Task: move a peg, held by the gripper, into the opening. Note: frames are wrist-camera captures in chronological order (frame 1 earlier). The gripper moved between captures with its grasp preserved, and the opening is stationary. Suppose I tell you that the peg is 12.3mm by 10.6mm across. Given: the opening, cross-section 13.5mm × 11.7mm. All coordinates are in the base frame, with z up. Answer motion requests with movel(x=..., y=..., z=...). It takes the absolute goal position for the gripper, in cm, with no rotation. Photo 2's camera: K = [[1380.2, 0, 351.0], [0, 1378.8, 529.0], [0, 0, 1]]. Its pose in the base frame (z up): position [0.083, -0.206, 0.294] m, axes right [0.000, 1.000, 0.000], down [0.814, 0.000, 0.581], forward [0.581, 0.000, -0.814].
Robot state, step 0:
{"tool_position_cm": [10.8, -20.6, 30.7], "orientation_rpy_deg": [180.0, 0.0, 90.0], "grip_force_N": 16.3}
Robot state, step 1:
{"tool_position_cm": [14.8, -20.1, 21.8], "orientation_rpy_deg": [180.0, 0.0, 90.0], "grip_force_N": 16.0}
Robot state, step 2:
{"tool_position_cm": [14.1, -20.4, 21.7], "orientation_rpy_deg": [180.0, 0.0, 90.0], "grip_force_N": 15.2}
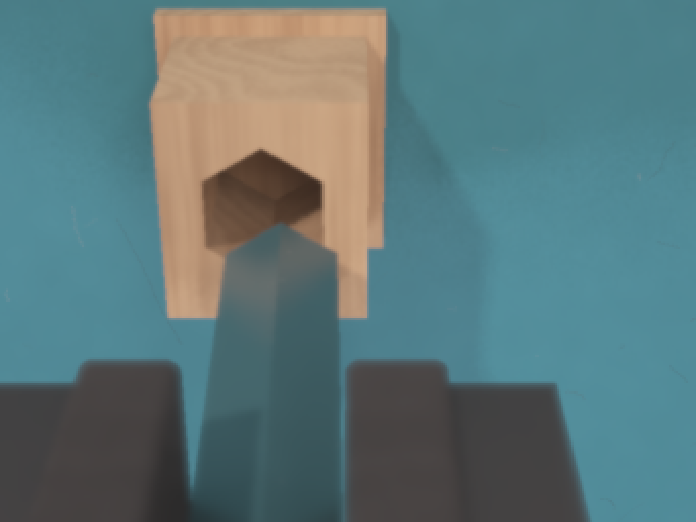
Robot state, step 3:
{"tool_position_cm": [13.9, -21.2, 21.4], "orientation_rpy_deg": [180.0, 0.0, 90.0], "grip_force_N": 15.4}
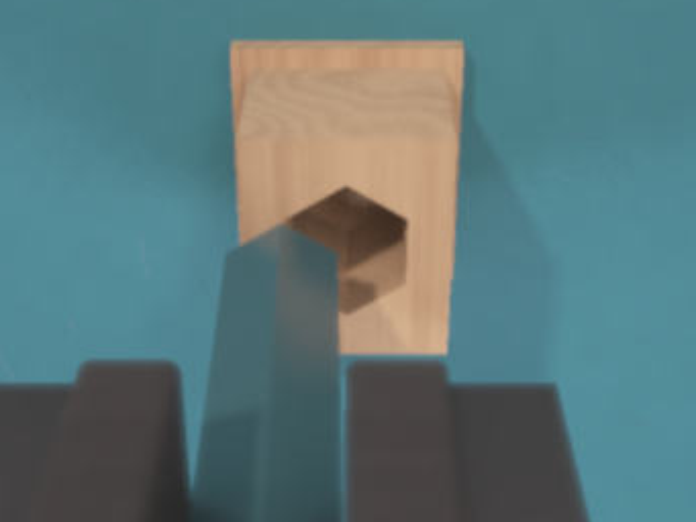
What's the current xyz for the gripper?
[13.9, -21.2, 21.4]

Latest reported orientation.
[180.0, 0.0, 90.0]

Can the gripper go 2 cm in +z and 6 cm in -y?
movel(x=13.9, y=-27.2, z=23.4)
